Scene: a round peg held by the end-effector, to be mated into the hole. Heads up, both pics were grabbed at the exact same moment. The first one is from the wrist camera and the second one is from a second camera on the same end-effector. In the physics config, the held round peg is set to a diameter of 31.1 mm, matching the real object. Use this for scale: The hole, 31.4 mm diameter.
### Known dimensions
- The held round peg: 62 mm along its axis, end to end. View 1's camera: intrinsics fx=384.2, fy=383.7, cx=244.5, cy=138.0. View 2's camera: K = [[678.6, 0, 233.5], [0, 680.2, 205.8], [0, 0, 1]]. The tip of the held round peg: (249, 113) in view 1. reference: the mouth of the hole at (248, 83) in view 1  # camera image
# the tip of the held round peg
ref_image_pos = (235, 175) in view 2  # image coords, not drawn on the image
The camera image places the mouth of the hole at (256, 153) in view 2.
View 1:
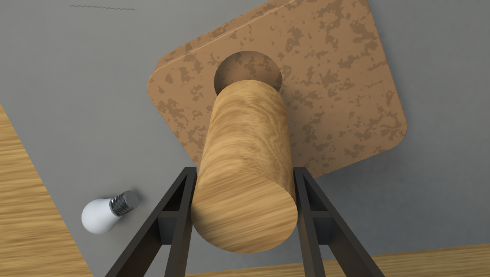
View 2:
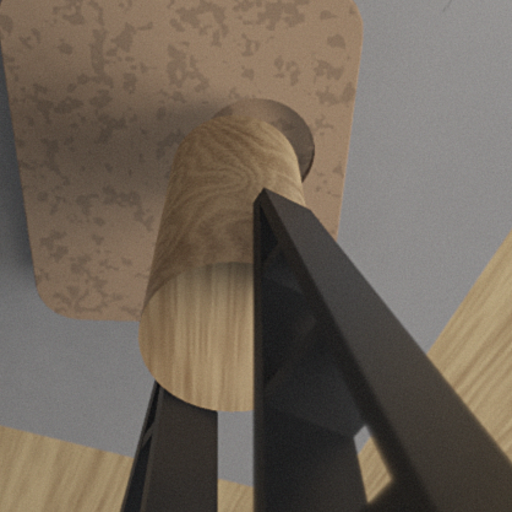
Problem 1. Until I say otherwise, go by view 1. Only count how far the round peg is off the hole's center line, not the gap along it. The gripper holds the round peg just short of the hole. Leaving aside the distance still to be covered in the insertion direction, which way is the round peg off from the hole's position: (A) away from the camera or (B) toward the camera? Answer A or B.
A
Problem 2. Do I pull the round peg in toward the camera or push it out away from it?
Pull it in toward the camera, 6.1 mm.
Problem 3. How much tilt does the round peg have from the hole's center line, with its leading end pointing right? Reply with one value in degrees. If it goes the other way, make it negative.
2
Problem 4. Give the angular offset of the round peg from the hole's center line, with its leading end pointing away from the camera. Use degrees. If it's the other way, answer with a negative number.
-1
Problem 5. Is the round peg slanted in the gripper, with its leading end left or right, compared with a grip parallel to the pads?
Right
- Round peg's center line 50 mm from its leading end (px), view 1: (245, 189)
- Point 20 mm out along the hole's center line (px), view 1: (248, 103)
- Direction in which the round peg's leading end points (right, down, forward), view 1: [0.04, -0.54, 0.84]
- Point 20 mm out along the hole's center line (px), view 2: (258, 189)
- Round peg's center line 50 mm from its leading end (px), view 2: (233, 296)
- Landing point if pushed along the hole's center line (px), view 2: (235, 144)
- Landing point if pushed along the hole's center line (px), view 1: (249, 96)
